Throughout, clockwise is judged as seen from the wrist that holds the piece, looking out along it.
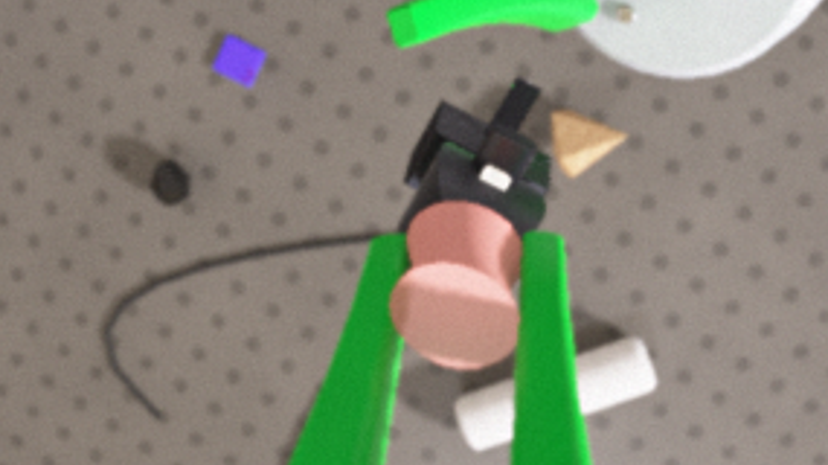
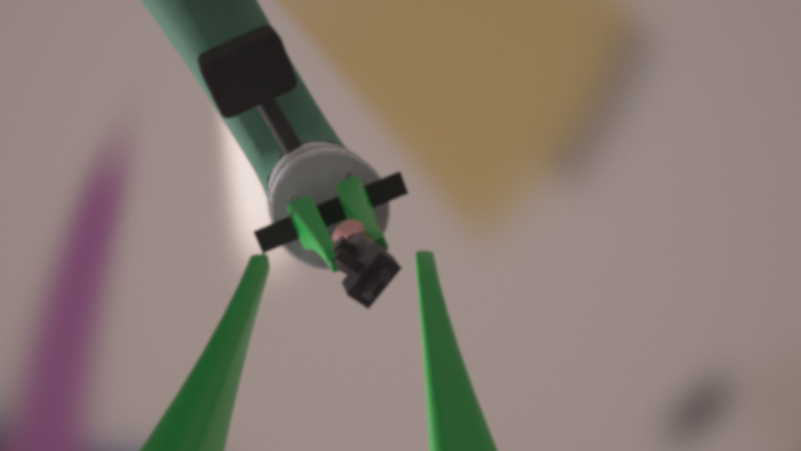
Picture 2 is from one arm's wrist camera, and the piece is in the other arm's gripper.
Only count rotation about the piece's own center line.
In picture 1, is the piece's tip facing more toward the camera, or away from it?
Away

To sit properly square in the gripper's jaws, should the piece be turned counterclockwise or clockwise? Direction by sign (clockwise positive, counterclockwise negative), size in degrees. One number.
-31
